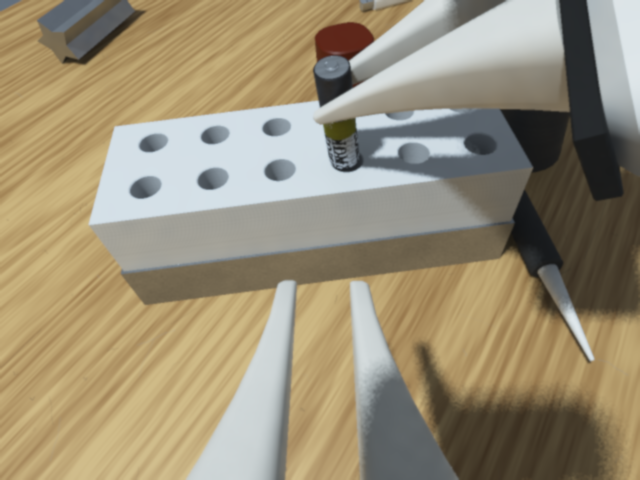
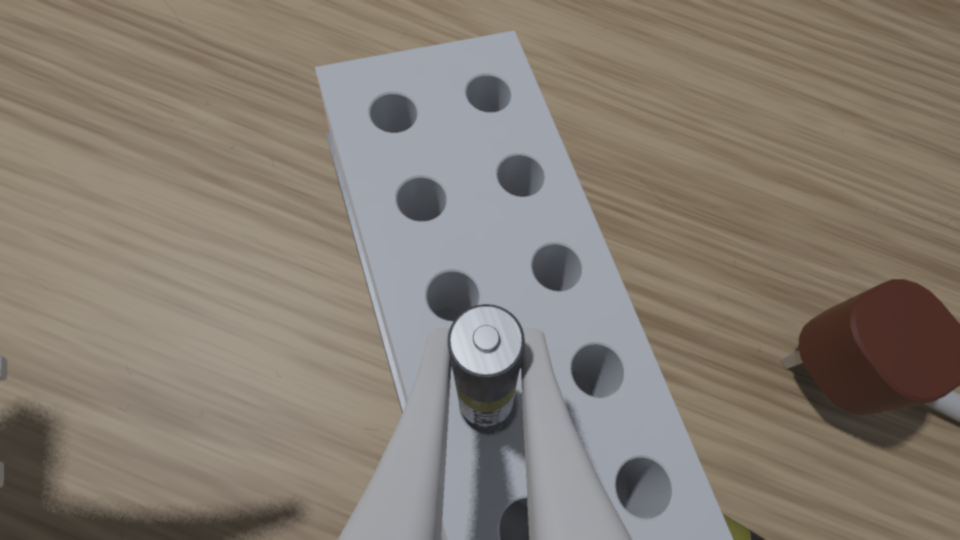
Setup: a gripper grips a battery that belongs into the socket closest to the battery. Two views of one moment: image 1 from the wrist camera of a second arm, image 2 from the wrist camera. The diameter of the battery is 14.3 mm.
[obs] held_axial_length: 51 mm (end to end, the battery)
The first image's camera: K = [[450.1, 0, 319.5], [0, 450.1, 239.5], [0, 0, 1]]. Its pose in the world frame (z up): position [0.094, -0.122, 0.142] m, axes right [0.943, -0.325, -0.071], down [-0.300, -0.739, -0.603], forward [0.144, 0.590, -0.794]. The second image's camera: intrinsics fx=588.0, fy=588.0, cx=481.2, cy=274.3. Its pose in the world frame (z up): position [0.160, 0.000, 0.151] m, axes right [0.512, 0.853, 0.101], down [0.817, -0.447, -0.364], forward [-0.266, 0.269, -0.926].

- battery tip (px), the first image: [344, 157]
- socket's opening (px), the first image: [347, 160]
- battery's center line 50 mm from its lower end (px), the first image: [331, 67]
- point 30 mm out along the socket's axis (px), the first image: [345, 107]
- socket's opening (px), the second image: [488, 405]
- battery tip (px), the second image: [485, 398]
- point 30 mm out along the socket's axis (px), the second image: [504, 383]
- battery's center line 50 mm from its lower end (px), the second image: [486, 339]
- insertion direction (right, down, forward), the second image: [-0.10, 0.36, 0.93]
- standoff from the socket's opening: 3.0 mm
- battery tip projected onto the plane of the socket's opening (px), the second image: [484, 400]
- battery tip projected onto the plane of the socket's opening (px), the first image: [344, 161]
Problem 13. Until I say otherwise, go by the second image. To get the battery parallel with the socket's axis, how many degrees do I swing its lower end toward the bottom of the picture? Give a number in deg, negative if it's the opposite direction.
-3
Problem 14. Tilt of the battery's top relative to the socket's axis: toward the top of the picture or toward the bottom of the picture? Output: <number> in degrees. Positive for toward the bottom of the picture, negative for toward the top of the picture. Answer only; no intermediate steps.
-3
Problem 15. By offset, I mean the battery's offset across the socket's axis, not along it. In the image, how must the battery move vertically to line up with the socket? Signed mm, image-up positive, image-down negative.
-1.1 mm
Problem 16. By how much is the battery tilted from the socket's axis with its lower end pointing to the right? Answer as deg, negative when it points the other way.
6
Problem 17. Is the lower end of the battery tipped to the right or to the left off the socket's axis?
right
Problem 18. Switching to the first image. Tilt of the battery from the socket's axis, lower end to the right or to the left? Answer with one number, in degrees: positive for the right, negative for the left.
4
